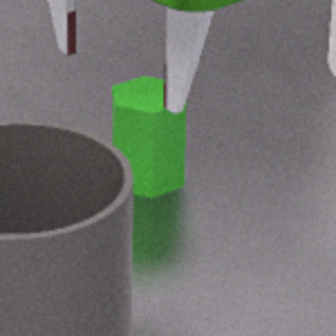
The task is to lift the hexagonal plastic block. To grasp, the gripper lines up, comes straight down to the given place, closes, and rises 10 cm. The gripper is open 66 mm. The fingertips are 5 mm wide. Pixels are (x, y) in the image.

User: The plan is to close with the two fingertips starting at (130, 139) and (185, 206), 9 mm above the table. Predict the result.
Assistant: It's held firmly, and lifts cleanly.
